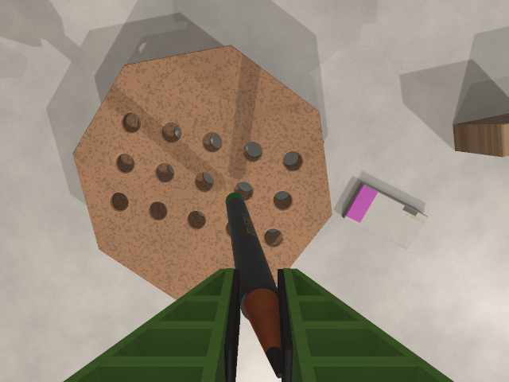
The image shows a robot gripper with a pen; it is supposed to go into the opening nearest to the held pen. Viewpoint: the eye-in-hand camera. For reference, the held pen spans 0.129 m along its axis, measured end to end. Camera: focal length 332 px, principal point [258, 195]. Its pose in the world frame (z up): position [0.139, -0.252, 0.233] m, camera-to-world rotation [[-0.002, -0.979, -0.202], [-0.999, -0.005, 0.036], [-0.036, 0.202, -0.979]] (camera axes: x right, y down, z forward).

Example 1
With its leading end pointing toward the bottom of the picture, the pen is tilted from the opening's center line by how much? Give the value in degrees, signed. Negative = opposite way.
-1

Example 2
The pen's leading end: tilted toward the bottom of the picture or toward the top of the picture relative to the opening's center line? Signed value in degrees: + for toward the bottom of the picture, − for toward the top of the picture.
-1

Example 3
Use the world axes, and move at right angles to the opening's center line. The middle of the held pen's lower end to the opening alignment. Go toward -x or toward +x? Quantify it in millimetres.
3.1 mm +x

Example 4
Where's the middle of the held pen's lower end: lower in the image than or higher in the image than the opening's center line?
Lower

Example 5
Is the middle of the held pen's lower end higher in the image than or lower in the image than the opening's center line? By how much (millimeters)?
3.1 mm lower

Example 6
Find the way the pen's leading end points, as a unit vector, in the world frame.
[0.02, 0.17, -0.99]

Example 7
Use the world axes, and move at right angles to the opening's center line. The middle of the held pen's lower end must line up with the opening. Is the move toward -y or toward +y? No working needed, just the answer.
-y

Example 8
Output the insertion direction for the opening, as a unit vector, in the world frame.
[0.00, 0.00, -1.00]

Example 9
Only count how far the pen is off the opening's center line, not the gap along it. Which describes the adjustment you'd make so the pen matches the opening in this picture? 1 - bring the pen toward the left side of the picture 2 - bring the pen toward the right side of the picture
2

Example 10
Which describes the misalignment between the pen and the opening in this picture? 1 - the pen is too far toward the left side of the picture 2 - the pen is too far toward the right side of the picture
1
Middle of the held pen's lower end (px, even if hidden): [234, 200]
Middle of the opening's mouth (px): [243, 191]
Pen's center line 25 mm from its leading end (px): [237, 213]
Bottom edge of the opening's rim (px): [243, 200]
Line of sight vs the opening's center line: 12°
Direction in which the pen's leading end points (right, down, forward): [-0.13, -0.22, 0.97]

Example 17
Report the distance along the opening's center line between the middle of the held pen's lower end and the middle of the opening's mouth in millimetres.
Hard to tell when looking along the axis: roughly 8 to 29 mm. A look from the side would settle it.
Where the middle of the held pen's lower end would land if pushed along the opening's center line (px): [236, 196]
